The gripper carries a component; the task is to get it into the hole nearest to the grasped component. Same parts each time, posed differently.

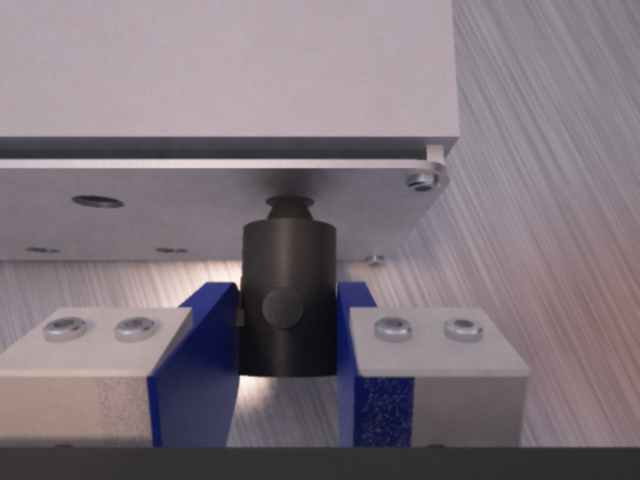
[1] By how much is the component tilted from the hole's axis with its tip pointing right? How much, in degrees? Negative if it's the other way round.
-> 0

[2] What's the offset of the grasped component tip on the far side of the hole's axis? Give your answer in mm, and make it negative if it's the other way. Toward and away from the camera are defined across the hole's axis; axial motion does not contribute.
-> 0.0
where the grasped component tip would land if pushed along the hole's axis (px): x=290, y=202

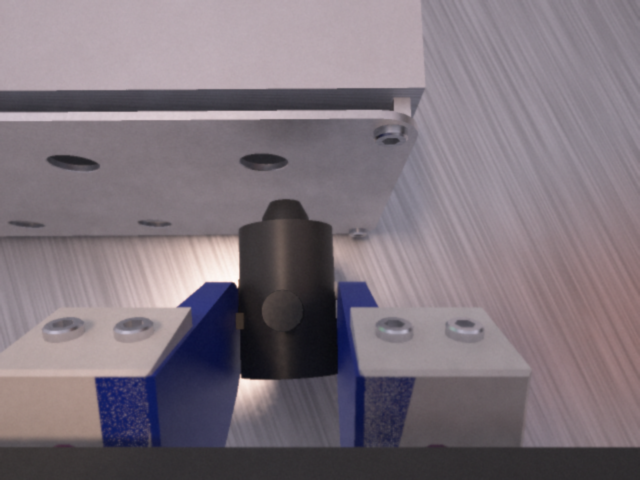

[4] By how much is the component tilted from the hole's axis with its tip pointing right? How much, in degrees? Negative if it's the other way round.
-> -2
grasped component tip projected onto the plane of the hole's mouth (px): x=285, y=162

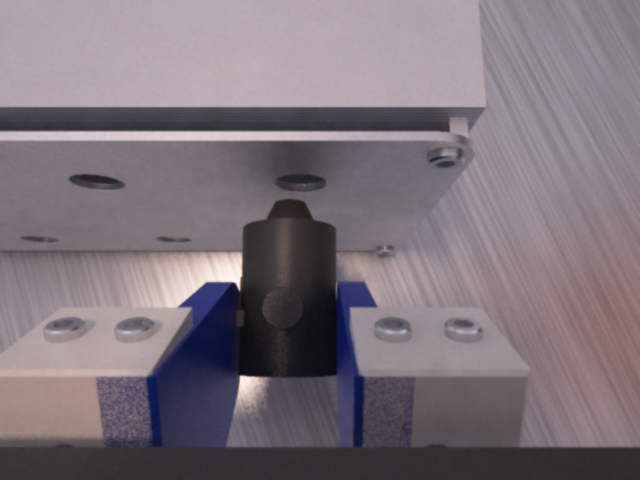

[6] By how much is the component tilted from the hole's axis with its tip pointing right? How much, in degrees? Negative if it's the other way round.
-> 0

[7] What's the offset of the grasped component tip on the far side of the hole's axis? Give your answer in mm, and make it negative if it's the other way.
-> 6.9
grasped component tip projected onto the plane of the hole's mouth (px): x=290, y=193

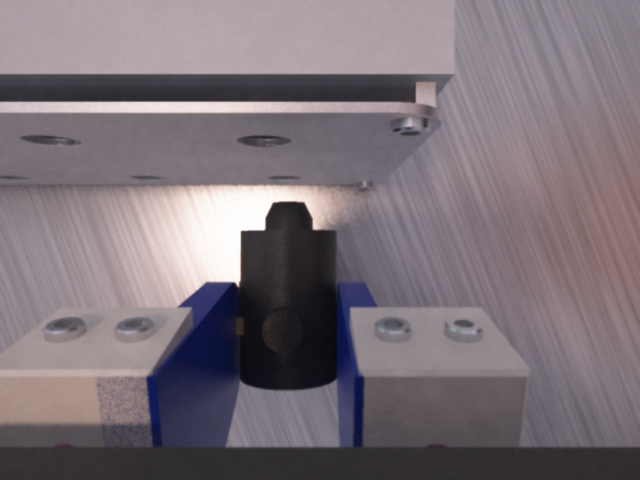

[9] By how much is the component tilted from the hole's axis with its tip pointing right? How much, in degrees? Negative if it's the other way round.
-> 0

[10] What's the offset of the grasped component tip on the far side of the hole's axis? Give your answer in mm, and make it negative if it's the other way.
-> 5.4
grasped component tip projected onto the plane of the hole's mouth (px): x=288, y=147
